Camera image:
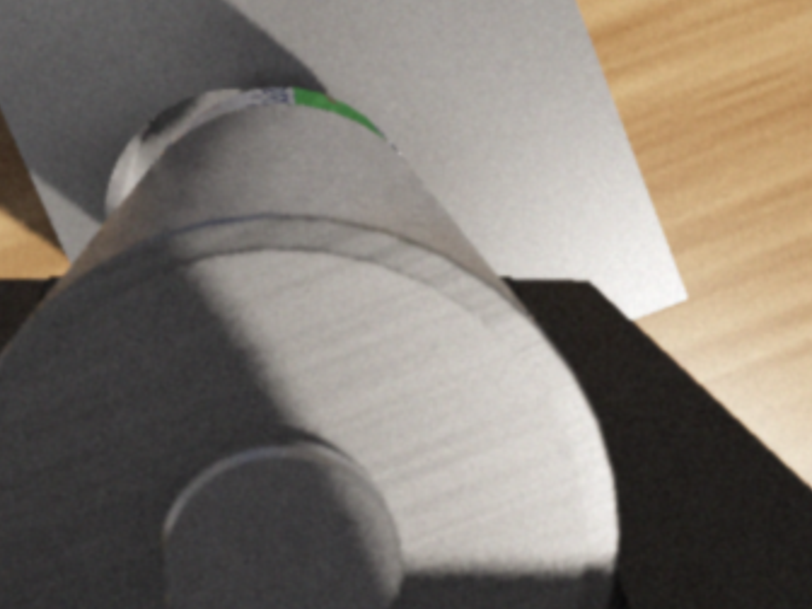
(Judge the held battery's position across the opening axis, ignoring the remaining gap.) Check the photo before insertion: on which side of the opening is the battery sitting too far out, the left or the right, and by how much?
The right, 5.6 mm
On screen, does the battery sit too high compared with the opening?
Yes
